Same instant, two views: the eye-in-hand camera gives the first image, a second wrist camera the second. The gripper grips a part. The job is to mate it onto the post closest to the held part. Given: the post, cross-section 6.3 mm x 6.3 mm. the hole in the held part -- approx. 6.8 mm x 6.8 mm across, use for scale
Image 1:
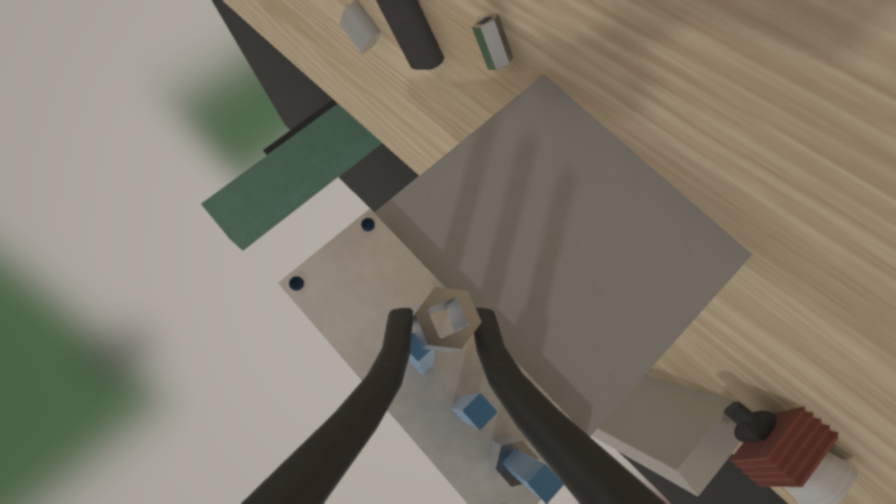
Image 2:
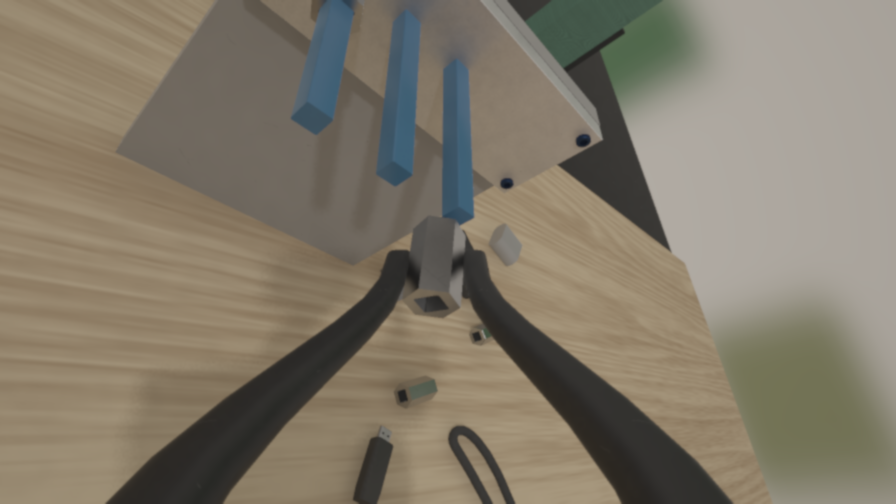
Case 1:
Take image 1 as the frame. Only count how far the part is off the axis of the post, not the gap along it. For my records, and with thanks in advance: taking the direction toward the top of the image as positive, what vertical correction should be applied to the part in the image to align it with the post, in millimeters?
-4 mm

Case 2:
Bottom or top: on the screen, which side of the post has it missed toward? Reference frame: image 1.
top

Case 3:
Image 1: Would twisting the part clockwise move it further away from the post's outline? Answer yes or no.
Yes

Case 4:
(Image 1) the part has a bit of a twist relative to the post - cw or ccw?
cw

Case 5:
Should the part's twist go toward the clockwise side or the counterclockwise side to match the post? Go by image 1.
counterclockwise

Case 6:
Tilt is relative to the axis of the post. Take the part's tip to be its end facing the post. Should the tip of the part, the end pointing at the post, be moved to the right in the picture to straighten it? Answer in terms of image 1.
Yes

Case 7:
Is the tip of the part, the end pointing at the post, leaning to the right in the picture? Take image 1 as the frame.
No

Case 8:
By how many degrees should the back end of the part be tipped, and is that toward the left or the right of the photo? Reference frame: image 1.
4.3°, toward the left.

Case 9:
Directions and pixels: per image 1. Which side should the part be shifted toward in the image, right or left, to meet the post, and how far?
Left, 5 mm

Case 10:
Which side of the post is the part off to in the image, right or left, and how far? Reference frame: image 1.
Right, 5 mm

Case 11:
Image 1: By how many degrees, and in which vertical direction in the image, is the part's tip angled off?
4.2° up

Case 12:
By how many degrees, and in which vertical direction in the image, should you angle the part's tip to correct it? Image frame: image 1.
4.2° down

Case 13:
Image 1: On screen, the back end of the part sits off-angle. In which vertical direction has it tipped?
Down
